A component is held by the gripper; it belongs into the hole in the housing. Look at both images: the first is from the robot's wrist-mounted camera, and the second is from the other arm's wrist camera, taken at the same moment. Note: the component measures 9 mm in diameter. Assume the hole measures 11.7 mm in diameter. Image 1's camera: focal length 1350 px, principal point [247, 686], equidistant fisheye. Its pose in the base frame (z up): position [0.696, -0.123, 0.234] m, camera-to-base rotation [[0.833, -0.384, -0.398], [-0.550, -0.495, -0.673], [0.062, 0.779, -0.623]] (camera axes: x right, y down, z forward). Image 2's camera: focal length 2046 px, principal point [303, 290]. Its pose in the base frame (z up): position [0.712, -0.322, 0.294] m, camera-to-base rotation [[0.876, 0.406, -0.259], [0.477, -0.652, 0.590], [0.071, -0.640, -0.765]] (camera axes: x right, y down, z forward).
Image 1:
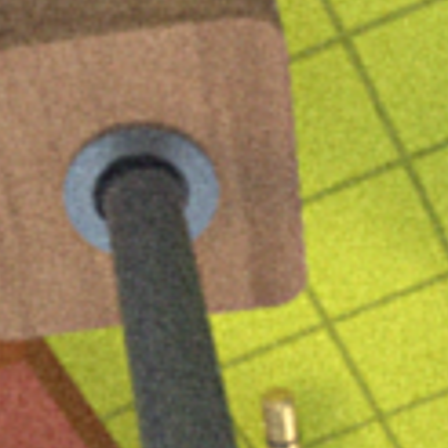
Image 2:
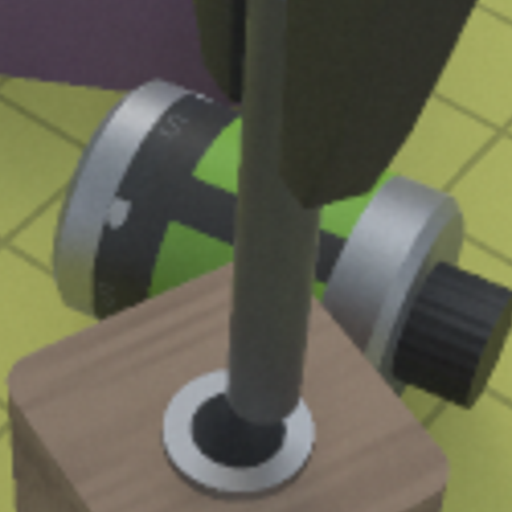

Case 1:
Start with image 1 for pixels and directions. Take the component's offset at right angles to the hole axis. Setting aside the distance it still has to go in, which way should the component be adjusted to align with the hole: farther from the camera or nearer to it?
Farther
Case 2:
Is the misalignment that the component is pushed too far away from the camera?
No
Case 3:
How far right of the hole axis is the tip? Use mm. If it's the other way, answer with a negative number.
0.1
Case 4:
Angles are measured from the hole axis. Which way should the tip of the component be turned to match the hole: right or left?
Right
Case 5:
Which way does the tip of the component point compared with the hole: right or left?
Left
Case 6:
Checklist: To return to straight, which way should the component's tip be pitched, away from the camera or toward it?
The tip should be pitched 3° away from the camera.
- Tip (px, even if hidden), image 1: [142, 198]
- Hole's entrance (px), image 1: [140, 195]
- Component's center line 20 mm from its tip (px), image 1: [161, 302]
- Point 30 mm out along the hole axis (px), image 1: [141, 341]
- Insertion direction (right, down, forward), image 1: [-0.06, -0.78, 0.62]
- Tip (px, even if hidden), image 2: [263, 394]
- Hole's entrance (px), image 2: [238, 428]
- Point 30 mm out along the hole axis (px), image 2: [251, 269]
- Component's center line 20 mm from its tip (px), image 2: [271, 304]
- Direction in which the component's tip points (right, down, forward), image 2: [-0.06, 0.55, 0.84]
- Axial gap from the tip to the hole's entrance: 5.7 mm
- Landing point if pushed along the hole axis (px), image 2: [260, 422]
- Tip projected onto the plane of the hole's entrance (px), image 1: [142, 174]
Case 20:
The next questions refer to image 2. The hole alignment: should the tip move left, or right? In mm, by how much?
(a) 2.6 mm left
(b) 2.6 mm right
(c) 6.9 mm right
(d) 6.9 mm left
a
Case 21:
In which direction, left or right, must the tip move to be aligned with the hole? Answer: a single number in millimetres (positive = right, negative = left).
-2.6
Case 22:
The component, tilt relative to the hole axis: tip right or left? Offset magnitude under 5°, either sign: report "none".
none
